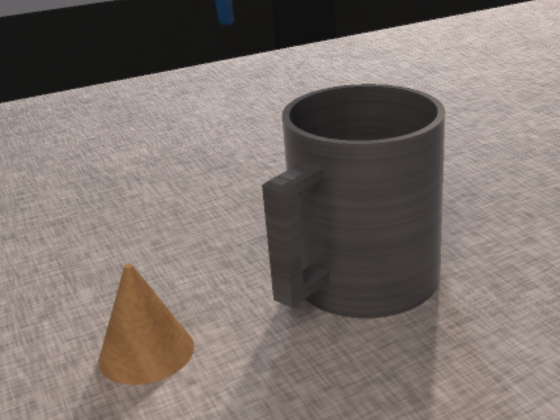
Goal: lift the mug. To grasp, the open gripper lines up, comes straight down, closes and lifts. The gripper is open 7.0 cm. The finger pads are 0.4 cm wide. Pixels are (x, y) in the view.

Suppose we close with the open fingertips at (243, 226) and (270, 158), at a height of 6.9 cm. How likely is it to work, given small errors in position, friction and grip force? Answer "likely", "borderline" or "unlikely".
unlikely
